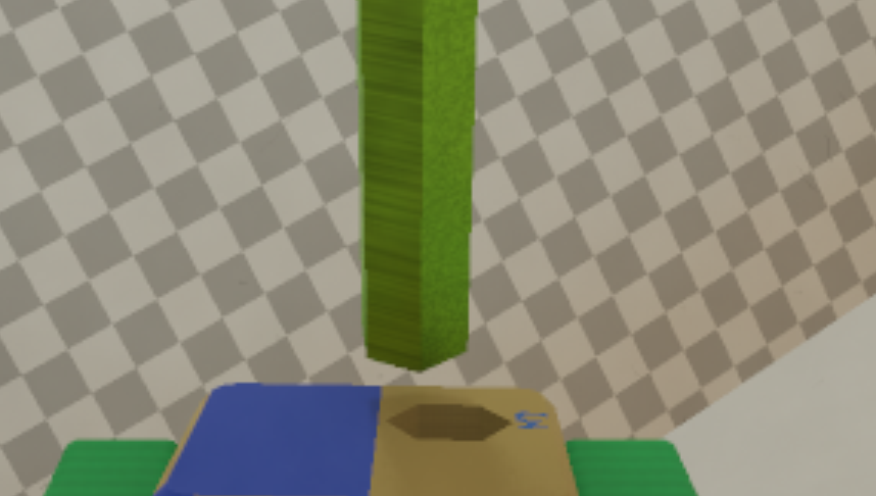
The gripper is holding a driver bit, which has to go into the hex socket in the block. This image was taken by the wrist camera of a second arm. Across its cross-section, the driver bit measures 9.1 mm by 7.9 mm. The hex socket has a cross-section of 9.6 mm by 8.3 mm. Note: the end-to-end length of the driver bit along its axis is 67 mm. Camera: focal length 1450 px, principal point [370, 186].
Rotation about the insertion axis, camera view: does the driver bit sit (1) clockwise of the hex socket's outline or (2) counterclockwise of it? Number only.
1
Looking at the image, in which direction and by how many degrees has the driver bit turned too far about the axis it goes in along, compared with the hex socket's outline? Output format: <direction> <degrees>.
clockwise 23
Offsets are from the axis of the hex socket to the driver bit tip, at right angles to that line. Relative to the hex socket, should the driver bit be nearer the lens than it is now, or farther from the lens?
Nearer
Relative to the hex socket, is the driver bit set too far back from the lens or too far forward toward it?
Too far back from the lens, 6.4 mm.
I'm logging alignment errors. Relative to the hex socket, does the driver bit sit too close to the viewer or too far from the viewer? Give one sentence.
It sits too far from the viewer.
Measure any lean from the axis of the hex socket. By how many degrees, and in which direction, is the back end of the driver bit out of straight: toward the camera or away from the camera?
21°, toward the camera
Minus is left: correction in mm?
2.8 mm
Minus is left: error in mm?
-2.8 mm
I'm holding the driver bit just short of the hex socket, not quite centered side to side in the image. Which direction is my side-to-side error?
Leftward.
